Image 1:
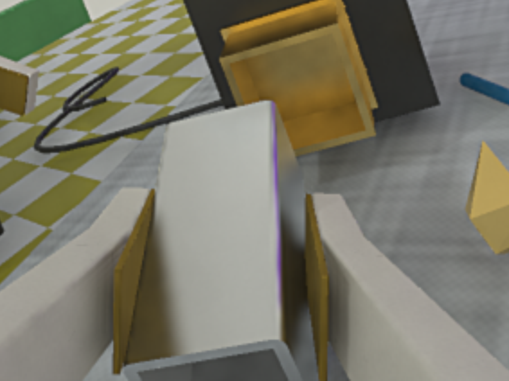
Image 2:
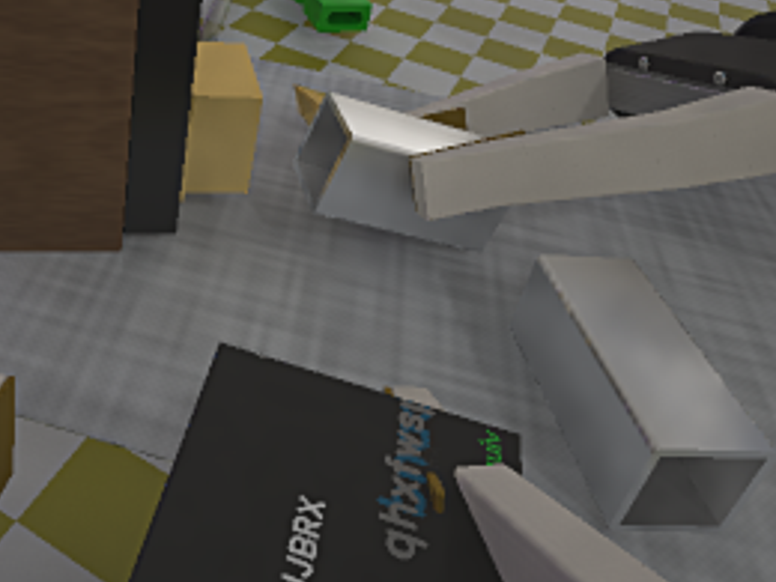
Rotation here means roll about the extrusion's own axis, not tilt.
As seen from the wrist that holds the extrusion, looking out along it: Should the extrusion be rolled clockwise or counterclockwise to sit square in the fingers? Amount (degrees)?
Clockwise, 18 degrees
